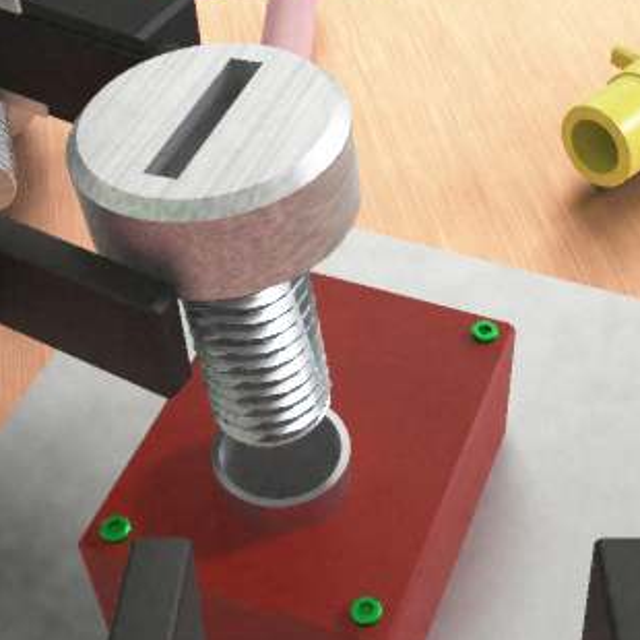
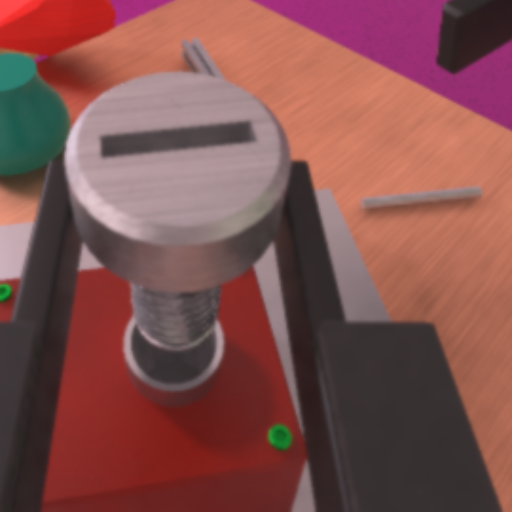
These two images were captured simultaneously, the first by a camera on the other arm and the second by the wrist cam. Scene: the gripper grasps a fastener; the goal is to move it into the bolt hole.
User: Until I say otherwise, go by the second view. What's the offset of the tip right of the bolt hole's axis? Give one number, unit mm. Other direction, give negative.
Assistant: 0.5
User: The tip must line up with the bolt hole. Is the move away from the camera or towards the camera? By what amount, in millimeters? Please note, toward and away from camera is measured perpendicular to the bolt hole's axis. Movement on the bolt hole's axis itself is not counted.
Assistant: 0.1 mm away
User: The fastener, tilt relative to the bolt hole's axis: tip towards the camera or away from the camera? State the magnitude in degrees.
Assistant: 5 degrees away
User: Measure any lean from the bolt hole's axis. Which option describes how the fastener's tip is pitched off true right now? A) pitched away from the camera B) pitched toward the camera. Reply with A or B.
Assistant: A
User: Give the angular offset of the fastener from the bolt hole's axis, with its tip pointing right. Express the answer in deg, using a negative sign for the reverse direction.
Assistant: 0
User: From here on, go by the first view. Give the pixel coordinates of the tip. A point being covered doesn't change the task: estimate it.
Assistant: (273, 403)
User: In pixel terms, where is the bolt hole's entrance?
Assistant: (280, 448)
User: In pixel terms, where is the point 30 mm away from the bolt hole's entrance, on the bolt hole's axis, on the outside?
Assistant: (267, 332)
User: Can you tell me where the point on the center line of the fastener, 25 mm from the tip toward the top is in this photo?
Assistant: (247, 294)
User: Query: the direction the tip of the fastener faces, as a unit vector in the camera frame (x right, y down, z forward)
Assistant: [0.08, 0.70, 0.71]
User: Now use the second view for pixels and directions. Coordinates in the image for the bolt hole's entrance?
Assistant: (173, 340)
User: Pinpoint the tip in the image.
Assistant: (175, 309)
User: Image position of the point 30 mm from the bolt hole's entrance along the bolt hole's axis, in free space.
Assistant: (173, 263)
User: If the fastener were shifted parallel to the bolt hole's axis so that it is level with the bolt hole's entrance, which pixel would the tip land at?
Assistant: (176, 340)
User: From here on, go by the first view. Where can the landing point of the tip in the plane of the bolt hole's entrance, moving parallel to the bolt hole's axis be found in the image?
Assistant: (278, 450)
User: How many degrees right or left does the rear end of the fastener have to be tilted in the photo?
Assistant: 4° right.
